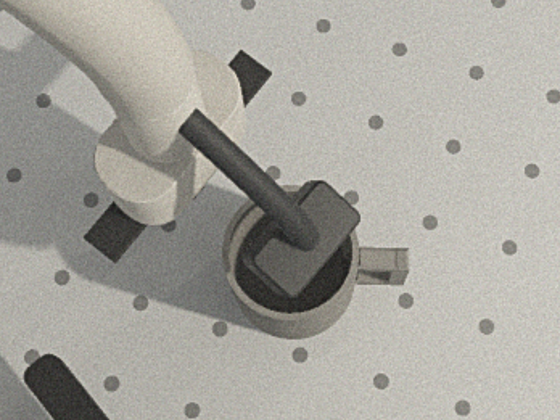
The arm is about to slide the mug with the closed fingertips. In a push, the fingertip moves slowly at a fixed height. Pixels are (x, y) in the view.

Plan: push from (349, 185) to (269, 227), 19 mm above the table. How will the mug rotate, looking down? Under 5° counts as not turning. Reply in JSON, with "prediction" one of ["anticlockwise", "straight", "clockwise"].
{"prediction": "anticlockwise"}
